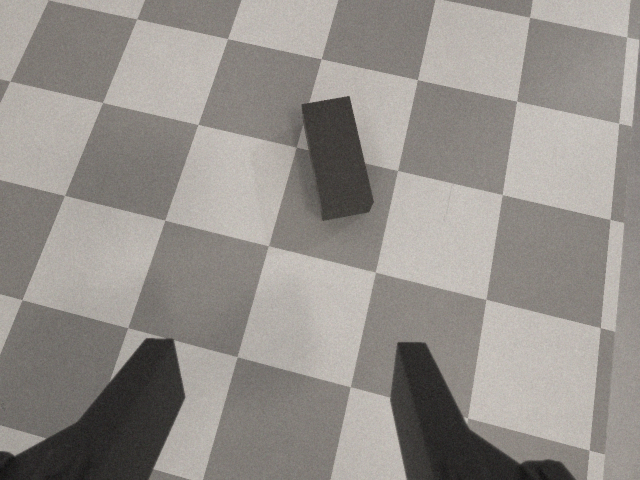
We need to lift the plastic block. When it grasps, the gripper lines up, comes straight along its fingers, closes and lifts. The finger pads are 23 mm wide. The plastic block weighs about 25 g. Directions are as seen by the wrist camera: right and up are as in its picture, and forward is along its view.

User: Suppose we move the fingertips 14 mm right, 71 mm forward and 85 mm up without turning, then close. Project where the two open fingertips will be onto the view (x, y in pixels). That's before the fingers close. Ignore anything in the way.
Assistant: (266, 144) and (392, 146)

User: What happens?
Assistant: It's held firmly, and lifts cleanly.
